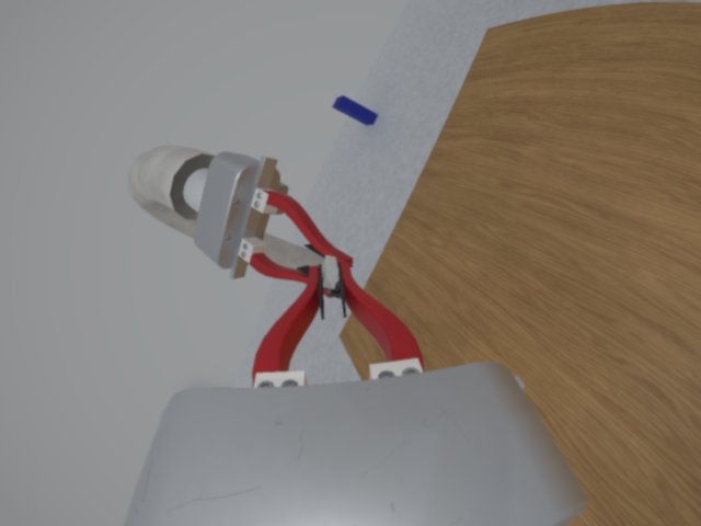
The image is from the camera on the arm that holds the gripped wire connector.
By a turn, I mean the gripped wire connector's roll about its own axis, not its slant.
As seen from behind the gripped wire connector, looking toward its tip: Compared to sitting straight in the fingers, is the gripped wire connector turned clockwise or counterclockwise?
clockwise
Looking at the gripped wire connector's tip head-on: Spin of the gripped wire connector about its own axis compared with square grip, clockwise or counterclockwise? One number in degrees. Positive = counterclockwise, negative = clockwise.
19.2
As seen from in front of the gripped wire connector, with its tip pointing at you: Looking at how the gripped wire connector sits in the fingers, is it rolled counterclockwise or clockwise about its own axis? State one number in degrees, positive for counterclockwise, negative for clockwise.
19.2
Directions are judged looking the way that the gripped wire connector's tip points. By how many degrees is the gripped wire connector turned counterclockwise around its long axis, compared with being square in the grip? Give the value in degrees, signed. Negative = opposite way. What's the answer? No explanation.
-19.2
